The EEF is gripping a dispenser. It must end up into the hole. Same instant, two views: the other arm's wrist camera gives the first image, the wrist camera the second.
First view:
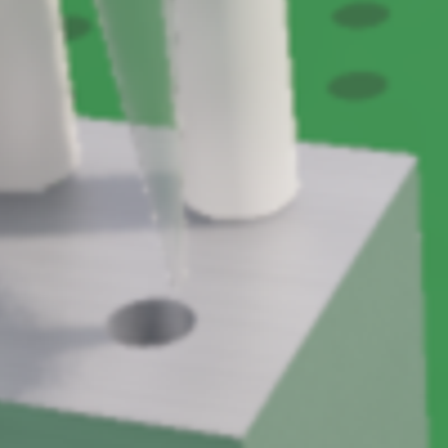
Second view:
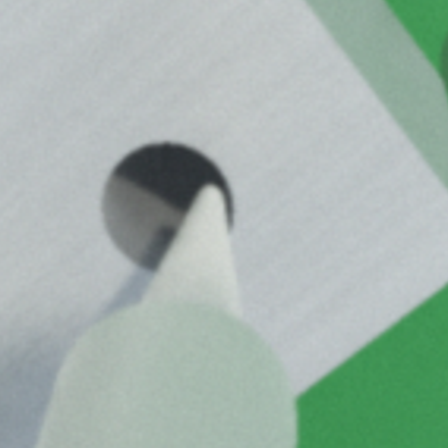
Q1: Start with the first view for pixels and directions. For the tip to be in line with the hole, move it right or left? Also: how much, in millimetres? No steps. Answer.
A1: left, 3.9 mm
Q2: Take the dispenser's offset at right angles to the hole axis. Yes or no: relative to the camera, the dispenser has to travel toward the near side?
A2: No
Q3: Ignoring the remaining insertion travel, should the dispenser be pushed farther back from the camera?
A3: Yes.
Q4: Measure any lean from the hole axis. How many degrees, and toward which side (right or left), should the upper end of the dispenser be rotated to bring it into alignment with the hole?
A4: 2.0° to the right
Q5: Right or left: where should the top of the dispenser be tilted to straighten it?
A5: right
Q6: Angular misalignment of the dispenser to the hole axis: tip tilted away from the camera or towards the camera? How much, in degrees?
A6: away, 0.6°
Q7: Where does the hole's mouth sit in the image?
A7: (150, 322)
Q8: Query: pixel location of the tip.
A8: (179, 284)
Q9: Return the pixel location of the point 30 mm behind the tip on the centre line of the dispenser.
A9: (143, 49)
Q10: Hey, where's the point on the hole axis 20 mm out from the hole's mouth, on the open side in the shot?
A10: (132, 173)
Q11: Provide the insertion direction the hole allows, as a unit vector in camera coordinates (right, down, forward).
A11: [0.07, 0.76, 0.64]
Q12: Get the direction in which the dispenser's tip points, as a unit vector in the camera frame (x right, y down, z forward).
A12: [0.11, 0.75, 0.65]
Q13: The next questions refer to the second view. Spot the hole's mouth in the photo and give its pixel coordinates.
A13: (167, 209)
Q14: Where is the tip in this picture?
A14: (209, 199)
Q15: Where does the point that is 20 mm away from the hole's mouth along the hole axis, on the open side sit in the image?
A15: (151, 281)
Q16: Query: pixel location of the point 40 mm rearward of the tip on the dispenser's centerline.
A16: (178, 391)
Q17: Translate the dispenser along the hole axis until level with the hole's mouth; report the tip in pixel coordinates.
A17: (213, 179)
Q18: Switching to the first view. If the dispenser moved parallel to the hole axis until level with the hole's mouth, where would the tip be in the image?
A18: (184, 329)
